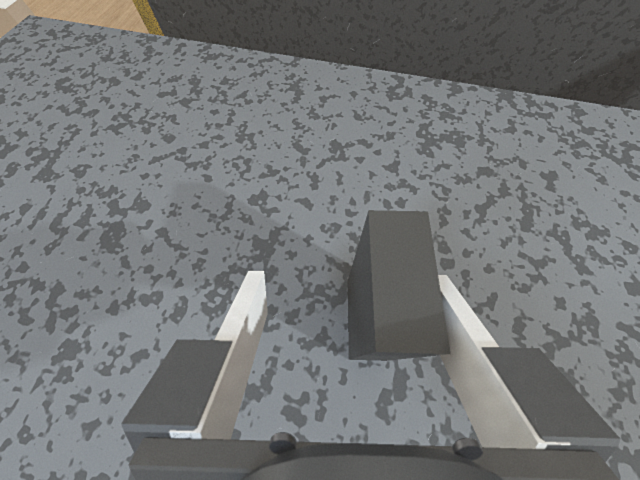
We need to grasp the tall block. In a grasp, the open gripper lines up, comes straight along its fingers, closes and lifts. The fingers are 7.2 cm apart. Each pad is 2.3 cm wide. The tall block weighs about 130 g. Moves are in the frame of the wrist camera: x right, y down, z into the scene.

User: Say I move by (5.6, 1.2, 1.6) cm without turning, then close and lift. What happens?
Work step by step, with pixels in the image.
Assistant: Open fingertips: (381, 310) and (523, 313)
Their height above the table: 6.0 cm
Way in: a finger hits the tall block at (402, 353).
Answer: A finger hits the tall block on the way in.

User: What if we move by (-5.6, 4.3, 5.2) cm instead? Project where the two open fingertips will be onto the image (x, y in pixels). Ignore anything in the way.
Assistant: (194, 344) and (306, 347)

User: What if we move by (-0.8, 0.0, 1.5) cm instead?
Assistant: (255, 287) and (398, 290)

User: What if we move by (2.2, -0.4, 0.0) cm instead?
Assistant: (315, 285) and (476, 288)

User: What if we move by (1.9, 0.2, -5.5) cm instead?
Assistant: (296, 342) and (587, 349)
